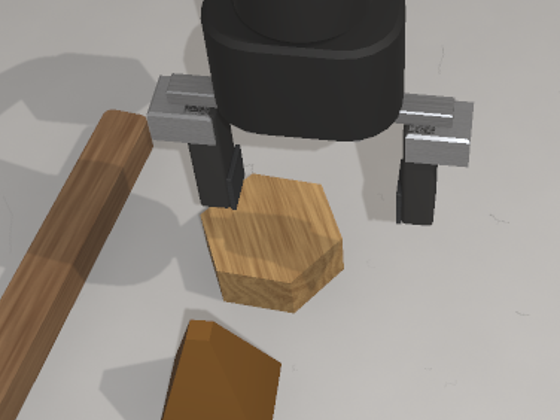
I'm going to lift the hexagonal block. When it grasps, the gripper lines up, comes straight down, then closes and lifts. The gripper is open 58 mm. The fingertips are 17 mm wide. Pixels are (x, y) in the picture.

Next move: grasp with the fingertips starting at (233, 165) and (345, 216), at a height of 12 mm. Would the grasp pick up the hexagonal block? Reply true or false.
false
